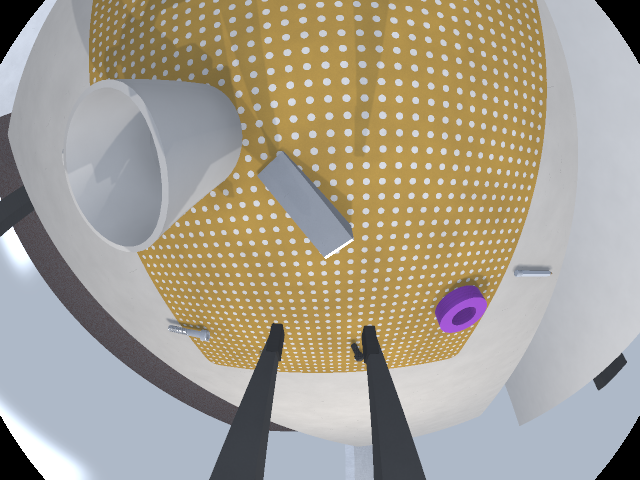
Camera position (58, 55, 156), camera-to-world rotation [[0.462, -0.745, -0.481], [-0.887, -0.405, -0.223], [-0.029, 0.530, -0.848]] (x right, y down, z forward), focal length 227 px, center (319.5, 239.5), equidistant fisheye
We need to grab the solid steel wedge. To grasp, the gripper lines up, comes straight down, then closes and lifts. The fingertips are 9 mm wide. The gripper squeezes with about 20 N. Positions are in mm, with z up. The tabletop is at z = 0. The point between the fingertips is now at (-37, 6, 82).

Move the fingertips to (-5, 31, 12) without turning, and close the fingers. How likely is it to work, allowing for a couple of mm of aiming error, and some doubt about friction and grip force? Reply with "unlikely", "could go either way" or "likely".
unlikely
